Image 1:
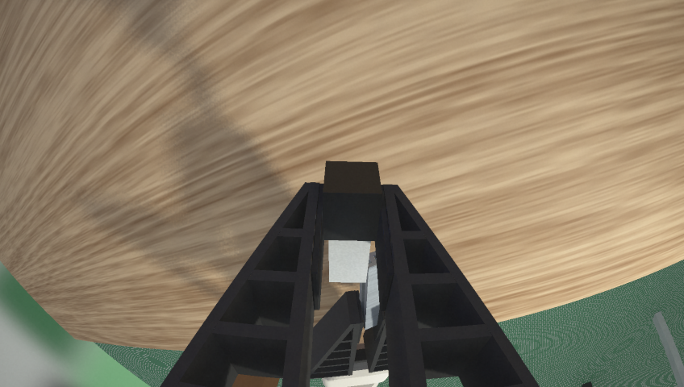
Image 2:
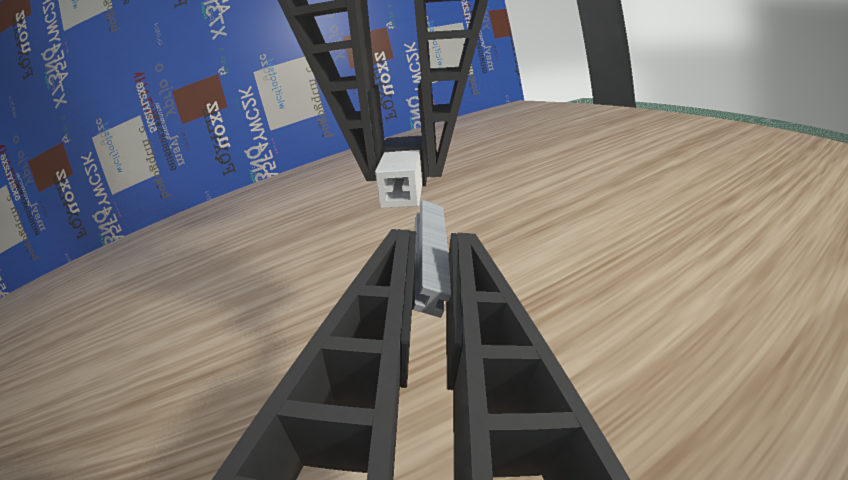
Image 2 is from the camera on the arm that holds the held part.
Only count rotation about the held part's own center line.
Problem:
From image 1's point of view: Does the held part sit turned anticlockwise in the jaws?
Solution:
yes
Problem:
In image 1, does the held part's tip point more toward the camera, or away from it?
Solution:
toward
